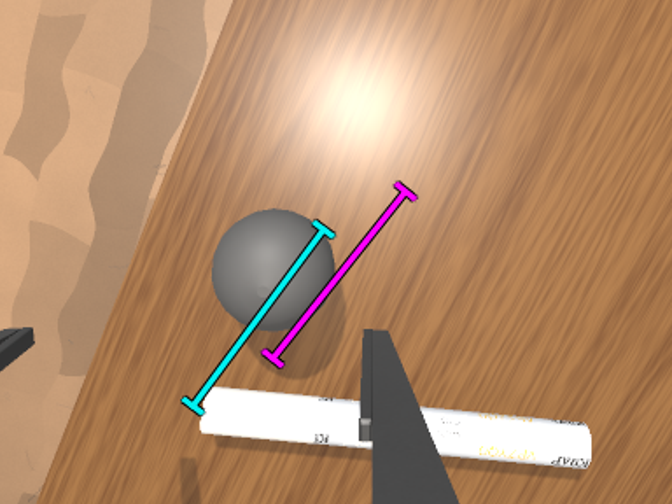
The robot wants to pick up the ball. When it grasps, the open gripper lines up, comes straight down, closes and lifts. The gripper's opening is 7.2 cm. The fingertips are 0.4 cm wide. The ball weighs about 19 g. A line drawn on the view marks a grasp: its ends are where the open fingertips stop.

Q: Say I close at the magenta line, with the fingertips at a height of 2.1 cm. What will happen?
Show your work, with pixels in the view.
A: Open fingertips: (272, 358) and (405, 191)
Way in: clear.
The fingers overlap it by 1.1 cm from their tips.
They only catch its edge, so the first finger pushes it aside.
Answer: A finger catches its edge, and pushes it aside.
